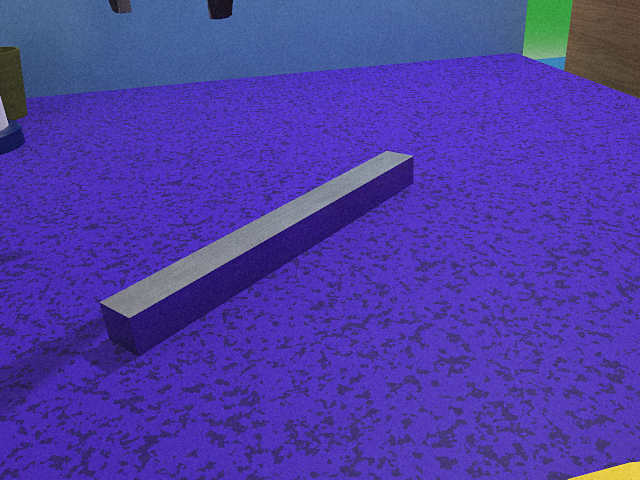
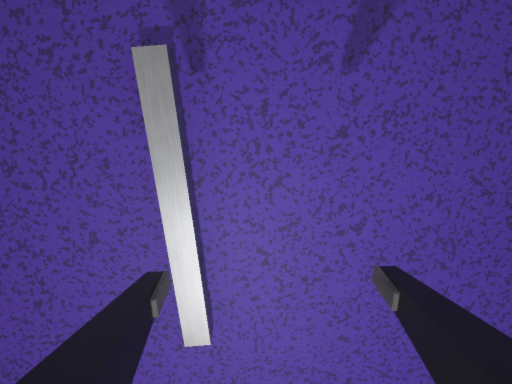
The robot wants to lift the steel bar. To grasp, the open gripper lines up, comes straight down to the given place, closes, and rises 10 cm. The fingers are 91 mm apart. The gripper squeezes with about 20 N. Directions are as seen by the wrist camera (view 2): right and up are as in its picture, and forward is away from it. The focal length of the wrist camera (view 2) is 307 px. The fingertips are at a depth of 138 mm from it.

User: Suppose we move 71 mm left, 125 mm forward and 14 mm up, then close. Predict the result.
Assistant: It's held firmly, and lifts cleanly.

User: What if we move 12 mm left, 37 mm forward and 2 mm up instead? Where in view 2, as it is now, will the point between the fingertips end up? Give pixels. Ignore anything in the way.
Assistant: (246, 253)

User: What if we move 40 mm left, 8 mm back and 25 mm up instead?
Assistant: (179, 222)
